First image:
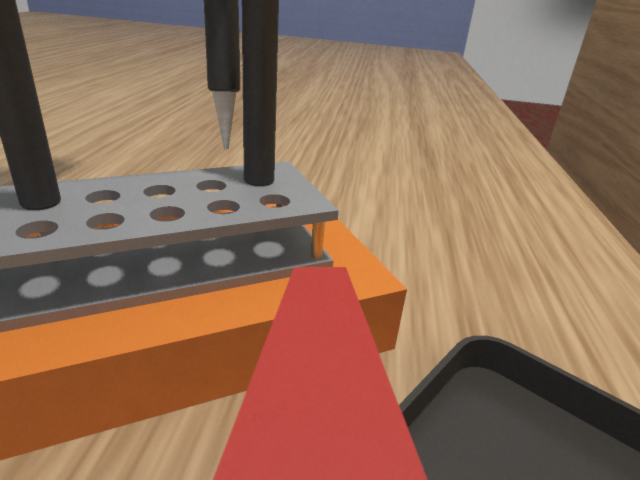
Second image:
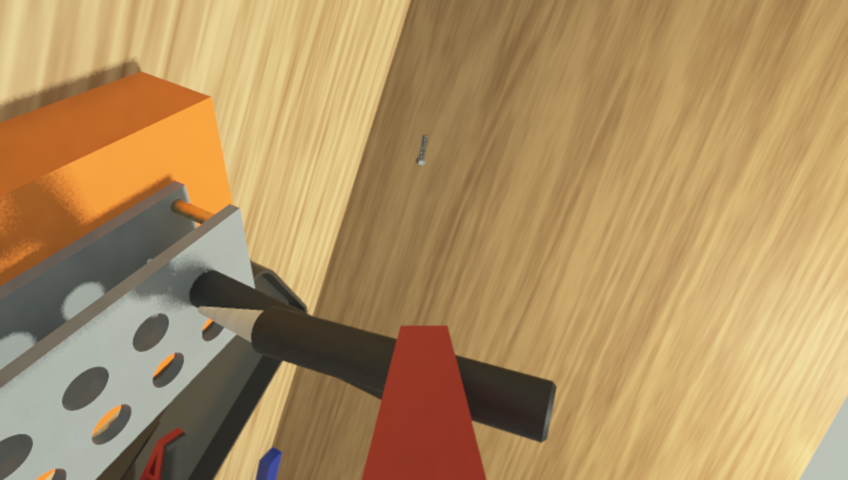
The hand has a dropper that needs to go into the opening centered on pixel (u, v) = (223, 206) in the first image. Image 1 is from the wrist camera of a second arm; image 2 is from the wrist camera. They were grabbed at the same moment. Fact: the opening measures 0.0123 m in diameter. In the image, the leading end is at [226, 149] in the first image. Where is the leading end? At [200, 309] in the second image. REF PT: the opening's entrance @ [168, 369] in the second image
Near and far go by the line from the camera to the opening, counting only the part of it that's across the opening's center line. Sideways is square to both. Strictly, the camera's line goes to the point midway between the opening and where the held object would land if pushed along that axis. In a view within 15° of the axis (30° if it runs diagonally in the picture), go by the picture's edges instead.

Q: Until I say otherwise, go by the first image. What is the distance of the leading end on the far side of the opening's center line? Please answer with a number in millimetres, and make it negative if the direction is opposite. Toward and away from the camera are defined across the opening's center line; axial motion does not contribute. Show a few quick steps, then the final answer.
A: The first image: leading end at [226, 149], opening at [223, 206]
The second image: leading end at [200, 309], opening at [168, 369]
Let g be the gap along the axis, d the offset away from the first image's camera, and s the offset to the right in the first image
s ≈ 1.8 mm
In the first image it looks 24.4 mm out along the axis: 0.9 g + 0.44 d = 24.4
In the second image it looks -3.2 mm out along the axis: 0.84 g - 0.46 d + 0.28 s = -3.2
Solving: g = 12.2 mm, d = 30.4 mm
Answer: +30.4
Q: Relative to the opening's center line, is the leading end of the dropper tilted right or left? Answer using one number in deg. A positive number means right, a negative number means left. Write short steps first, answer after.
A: Leading end at [226, 149]
50 mm back along its center line: [221, 19]
If it were straight, that would be at [222, 19]
The difference has a component of 0.4 px left
At about 2.69 px/mm, that's 0.4 / 2.69 = 0.1 mm
Its back end leans asin(0.1 / 50) = 0° that way
Answer: 0
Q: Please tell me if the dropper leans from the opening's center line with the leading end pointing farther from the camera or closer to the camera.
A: closer
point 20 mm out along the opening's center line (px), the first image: [221, 156]
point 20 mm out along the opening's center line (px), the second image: [217, 396]
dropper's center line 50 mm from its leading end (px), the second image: [350, 353]
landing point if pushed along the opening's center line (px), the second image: [168, 293]
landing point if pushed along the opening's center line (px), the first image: [227, 175]
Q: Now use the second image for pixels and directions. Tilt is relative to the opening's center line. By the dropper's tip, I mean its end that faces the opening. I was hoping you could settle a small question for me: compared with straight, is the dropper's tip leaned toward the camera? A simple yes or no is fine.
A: No
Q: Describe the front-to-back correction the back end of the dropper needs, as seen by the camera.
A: Leaning away from the camera
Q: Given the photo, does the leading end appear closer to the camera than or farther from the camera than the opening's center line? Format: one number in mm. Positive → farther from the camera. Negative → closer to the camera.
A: -23.9
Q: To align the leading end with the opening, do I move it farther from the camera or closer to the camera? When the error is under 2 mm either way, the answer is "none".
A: farther
